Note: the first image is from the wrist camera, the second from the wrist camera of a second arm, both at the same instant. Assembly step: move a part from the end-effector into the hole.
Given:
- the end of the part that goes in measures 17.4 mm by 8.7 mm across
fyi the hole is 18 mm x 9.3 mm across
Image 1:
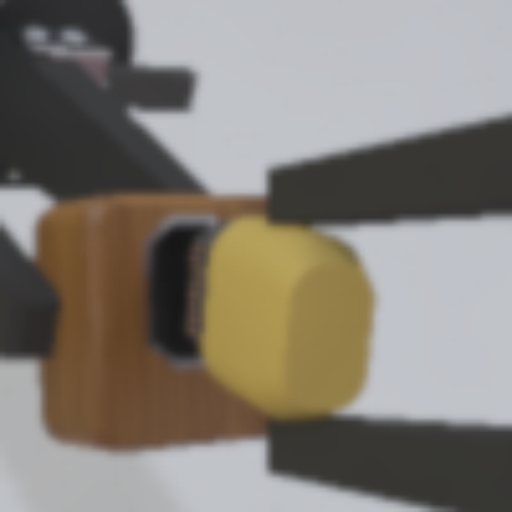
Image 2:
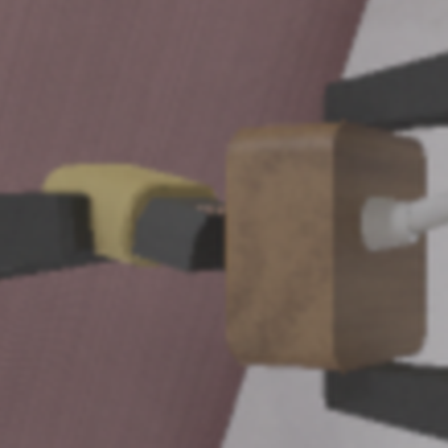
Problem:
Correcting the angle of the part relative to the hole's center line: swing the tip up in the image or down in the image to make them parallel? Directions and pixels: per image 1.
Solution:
down
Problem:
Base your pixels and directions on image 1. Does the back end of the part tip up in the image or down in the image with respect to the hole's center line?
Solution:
down
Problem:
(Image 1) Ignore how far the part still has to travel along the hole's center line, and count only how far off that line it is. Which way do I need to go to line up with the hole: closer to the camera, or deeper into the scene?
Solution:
Closer to the camera.
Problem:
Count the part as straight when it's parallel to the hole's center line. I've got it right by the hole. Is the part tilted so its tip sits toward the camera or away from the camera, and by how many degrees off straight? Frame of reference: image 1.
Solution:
Tip away from the camera, 13°
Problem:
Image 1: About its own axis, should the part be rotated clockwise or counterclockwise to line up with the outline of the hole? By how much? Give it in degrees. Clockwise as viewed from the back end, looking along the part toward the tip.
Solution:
counterclockwise, 3°
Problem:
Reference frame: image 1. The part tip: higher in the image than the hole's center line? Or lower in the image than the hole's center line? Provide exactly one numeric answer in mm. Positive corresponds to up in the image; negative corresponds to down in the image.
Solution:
0.4
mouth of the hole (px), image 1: (182, 291)
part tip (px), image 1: (221, 287)
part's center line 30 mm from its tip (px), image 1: (313, 330)
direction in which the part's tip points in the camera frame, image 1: [-0.33, -0.20, 0.92]
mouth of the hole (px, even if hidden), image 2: (267, 224)
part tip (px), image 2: (233, 242)
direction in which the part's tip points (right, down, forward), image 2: [0.77, 0.22, -0.60]
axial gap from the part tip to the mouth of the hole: 5.6 mm
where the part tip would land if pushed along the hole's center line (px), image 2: (266, 242)
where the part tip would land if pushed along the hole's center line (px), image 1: (198, 288)
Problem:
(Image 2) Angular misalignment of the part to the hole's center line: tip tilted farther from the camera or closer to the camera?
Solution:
closer
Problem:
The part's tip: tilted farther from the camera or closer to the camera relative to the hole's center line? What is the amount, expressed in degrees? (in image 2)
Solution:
closer, 10°
